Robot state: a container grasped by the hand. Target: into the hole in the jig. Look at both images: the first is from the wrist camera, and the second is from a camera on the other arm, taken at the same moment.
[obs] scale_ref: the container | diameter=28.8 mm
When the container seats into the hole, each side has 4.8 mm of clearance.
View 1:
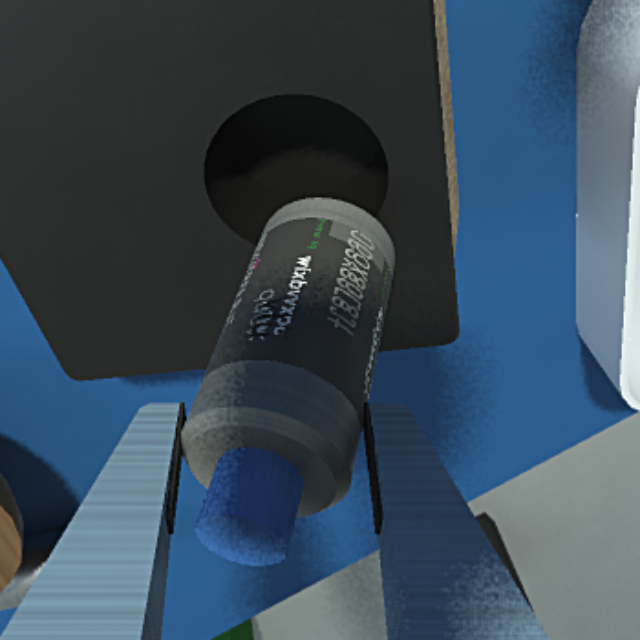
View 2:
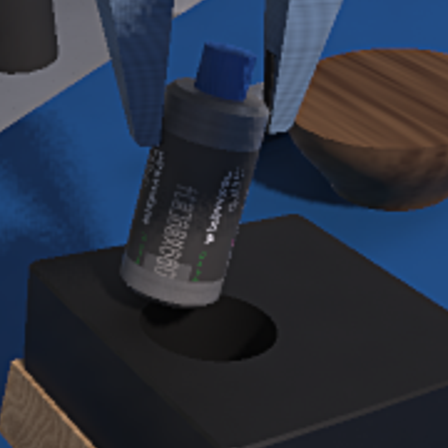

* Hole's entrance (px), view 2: [208, 325]
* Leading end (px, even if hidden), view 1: [329, 248]
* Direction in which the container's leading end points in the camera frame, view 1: [0.24, -0.68, 0.69]
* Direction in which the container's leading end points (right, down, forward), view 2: [-0.25, 0.94, 0.23]
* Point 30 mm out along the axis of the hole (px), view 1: [285, 270]
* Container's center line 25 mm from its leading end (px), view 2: [189, 207]

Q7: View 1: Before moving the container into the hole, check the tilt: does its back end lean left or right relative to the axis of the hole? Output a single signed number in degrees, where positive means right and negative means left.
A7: -9

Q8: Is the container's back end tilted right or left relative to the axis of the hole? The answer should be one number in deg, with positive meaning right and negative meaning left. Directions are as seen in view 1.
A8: -9
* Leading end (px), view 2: [168, 288]

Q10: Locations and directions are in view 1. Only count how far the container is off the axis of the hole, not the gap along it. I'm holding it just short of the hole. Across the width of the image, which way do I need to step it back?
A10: To the left.
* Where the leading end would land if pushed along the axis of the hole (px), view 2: [166, 304]

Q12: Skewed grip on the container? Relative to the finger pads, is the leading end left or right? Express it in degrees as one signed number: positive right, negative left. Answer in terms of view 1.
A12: 14

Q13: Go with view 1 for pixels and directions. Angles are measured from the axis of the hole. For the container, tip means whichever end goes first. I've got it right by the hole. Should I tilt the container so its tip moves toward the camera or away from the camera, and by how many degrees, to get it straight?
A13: Tip away from the camera, 3°

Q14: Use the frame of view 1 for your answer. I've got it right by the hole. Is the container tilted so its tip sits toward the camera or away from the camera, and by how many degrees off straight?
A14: Tip toward the camera, 3°
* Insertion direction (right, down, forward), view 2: [-0.12, 0.93, 0.34]
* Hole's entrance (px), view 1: [295, 180]
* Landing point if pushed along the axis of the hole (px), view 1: [329, 234]

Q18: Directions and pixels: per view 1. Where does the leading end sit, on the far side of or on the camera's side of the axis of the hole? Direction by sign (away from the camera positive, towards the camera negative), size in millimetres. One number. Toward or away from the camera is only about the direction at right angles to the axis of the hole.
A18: 13.1

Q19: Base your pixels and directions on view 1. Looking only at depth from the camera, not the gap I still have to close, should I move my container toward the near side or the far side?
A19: Toward the near side.
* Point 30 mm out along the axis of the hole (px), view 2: [222, 227]
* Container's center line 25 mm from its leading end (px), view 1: [304, 329]
